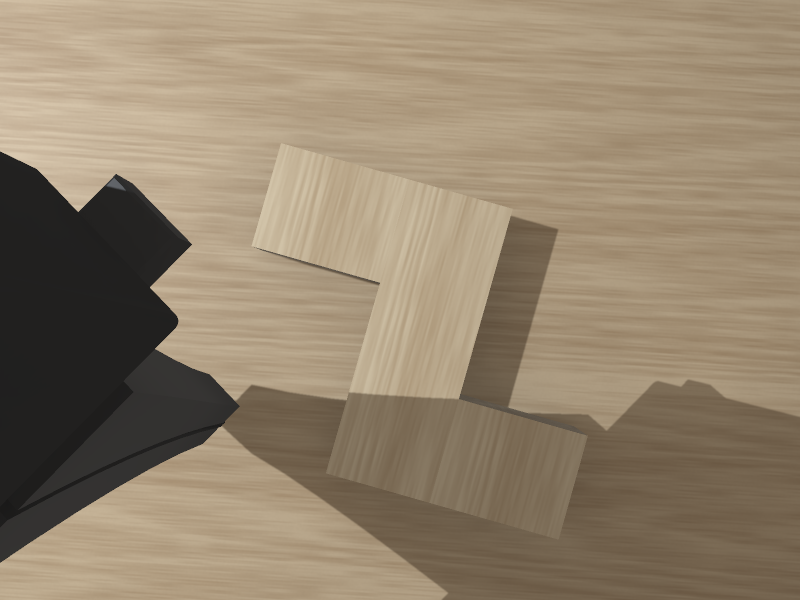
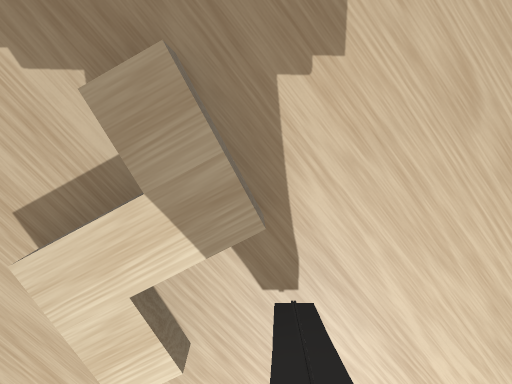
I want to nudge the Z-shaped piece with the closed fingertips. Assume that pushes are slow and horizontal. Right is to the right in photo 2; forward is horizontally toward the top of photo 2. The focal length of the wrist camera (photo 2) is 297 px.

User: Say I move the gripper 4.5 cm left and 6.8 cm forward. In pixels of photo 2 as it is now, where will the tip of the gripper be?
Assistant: (161, 133)

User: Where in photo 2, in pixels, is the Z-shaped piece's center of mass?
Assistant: (144, 239)

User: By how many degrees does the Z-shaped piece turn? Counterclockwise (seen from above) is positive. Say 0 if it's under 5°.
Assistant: 45

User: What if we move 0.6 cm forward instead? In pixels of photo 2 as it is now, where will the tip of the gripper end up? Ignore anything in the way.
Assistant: (292, 300)

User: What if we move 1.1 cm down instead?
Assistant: (288, 296)
